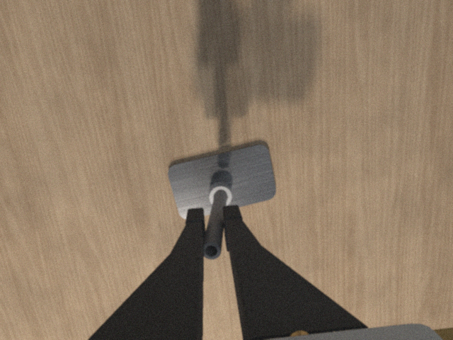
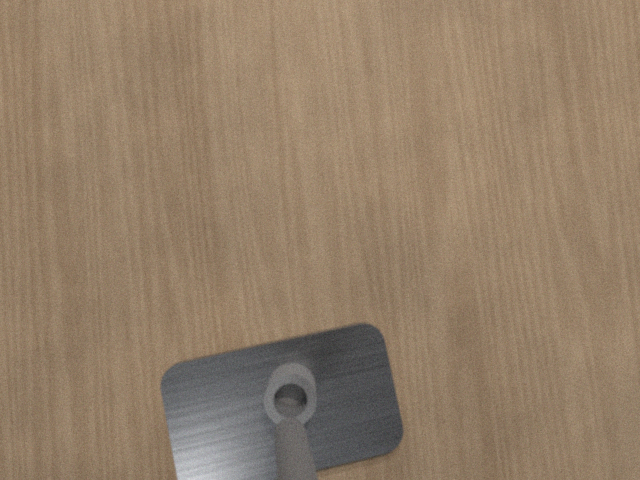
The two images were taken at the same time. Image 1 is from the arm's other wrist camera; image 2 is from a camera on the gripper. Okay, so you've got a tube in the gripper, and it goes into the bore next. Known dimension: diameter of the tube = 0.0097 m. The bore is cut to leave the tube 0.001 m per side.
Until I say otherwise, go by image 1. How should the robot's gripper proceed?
Tilt the tube's back end 6.8° right, pivoting on its tip. Shift the tube 5.5 mm farther from the camera. Then guide it straight in.

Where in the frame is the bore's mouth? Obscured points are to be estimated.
[220, 197]

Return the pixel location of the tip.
[220, 195]

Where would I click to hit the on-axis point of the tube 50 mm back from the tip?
[215, 225]

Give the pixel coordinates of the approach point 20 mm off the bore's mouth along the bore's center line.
[222, 206]

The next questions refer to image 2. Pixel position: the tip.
[289, 433]

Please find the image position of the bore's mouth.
[290, 400]

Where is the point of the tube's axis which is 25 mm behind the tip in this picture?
[297, 478]

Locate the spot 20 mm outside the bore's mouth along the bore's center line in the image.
[287, 426]

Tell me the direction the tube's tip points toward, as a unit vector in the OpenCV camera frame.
[-0.16, 0.06, 0.99]

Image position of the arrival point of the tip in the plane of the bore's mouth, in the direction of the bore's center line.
[290, 416]

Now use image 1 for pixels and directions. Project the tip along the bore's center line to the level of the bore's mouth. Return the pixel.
[220, 190]

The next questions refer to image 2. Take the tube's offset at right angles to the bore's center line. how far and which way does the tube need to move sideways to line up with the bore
0.7 mm left

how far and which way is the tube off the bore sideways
0.7 mm right
